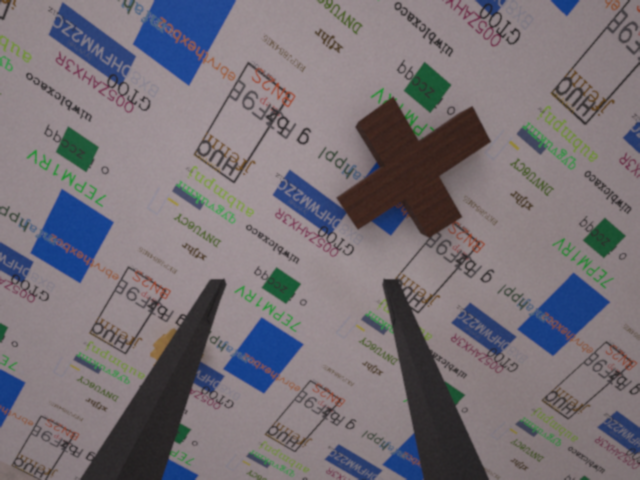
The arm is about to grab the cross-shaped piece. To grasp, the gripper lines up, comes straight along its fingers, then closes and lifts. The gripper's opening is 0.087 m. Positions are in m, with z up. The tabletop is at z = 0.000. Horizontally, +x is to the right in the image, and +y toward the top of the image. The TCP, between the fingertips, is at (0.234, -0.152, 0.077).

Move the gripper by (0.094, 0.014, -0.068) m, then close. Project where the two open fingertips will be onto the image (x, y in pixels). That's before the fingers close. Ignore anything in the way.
(372, 233) and (481, 233)

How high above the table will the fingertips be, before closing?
0.009 m

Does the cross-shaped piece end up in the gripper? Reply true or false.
false

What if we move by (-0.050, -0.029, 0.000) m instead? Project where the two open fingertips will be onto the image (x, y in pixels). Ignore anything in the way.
(143, 327) and (293, 328)

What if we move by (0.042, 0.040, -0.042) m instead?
(305, 203) and (433, 203)

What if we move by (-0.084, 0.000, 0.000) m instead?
(76, 281) and (232, 281)

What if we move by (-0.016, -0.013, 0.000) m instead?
(199, 303) and (352, 303)
